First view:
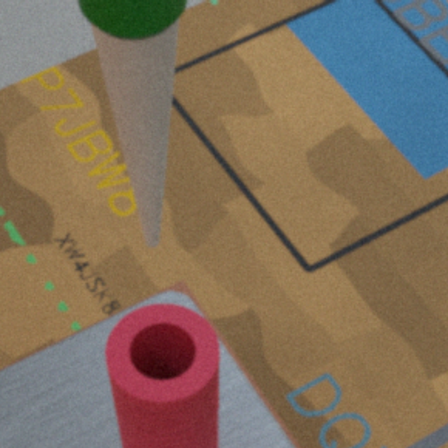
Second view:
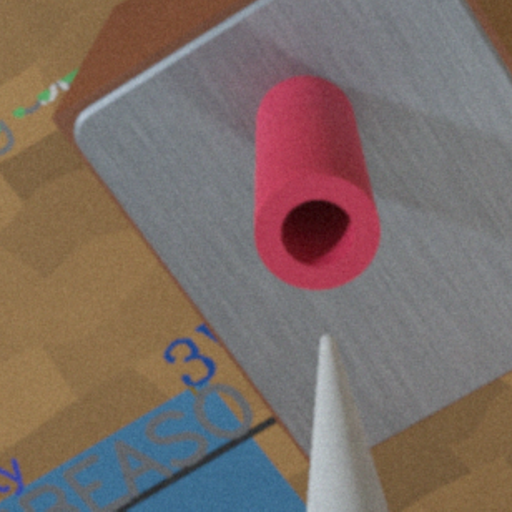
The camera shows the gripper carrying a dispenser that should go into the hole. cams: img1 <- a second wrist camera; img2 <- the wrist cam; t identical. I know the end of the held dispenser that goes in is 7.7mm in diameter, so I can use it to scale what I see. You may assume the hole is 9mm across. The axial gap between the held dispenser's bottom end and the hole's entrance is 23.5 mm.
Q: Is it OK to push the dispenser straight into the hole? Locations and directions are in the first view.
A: Yes. It's lined up and straight, so slide it straight in.
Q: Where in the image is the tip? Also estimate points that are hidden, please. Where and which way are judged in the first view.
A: (152, 241)
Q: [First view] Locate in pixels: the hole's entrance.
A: (162, 351)
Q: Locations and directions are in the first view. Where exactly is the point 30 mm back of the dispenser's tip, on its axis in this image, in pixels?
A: (134, 20)
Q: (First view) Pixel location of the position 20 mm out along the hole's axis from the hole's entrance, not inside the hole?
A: (154, 260)
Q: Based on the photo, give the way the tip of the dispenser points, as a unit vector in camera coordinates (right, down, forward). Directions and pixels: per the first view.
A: [-0.02, 0.42, 0.91]
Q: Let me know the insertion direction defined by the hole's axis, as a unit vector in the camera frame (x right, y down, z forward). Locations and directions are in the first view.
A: [-0.02, 0.42, 0.91]
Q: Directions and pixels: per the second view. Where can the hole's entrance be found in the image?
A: (317, 233)
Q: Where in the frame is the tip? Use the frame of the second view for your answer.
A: (328, 341)
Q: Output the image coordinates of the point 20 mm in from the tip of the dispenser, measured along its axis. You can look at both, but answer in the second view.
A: (343, 477)
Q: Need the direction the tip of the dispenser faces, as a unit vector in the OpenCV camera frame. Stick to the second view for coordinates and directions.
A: [0.00, -0.25, 0.97]
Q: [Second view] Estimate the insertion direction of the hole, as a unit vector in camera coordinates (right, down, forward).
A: [0.00, -0.25, 0.97]
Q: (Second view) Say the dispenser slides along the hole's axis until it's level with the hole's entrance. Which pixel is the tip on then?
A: (317, 233)
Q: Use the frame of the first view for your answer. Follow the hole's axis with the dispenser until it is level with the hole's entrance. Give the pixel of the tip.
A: (162, 351)
